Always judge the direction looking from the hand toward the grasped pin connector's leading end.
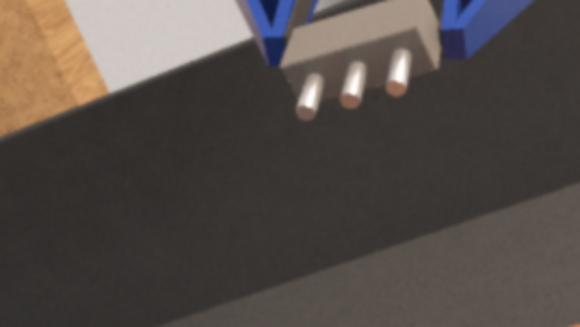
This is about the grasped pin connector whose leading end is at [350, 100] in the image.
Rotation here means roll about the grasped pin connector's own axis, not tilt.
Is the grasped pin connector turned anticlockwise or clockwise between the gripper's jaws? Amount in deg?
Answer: 16° clockwise
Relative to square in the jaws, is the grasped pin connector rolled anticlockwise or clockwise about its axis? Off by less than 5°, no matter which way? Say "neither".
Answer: clockwise
